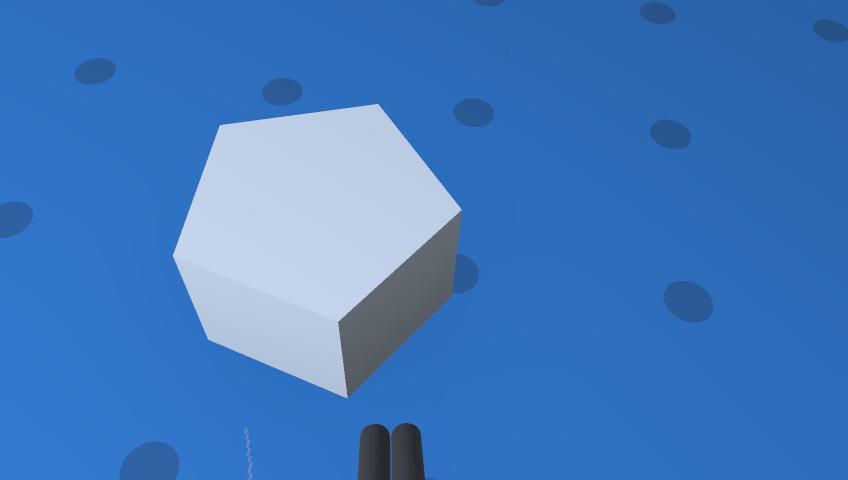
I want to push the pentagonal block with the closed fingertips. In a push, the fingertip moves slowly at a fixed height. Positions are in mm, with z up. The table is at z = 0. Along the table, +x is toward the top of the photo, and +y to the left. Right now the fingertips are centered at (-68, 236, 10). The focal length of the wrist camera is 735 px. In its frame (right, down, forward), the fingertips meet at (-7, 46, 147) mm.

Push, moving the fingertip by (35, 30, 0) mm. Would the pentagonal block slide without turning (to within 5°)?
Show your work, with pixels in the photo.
The push goes from (391, 469) to (263, 314).
In the photo, it goes mostly up.
The center of mass is at (321, 244). Projected to the push's height, it's at (324, 260).
The push's line passes left of the center of mass.
Pushing up, left of the center of mass, turns it clockwise.
Answer: No.

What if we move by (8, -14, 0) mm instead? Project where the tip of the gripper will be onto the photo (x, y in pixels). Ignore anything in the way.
(457, 432)

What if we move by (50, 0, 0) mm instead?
(396, 262)
